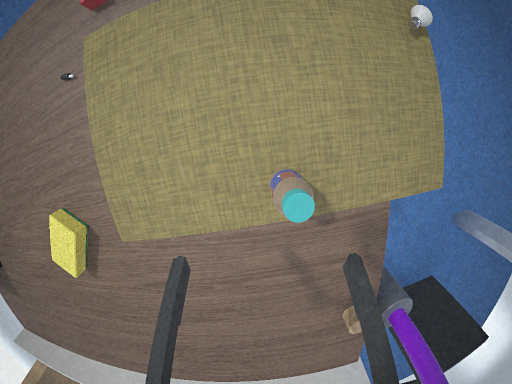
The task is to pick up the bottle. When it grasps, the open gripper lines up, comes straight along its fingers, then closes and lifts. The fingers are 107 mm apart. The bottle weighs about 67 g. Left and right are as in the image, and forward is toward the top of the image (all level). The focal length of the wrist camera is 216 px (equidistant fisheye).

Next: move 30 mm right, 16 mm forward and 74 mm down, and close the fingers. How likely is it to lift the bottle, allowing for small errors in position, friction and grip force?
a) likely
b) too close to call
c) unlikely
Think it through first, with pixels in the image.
Open fingertips: [239, 203] and [347, 202]
Their height above the table: 72 mm
Way in: clear.
The fingers overlap it by 19 mm from their tips.
Width at the pads: 27 mm
Once gripped, the pads press on it head-on.
Weight: about 67 g
Center of mass: [290, 192]
The pads can hold that.
Answer: a

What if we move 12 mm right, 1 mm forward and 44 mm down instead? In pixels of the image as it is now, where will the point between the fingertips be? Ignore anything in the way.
[280, 233]

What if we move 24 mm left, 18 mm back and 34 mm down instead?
[237, 258]

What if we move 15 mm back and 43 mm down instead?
[265, 250]

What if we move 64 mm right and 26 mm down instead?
[345, 241]

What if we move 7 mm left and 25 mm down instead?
[257, 245]

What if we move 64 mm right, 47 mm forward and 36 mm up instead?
[404, 217]

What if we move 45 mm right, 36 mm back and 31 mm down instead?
[316, 275]

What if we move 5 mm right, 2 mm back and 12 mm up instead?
[278, 278]
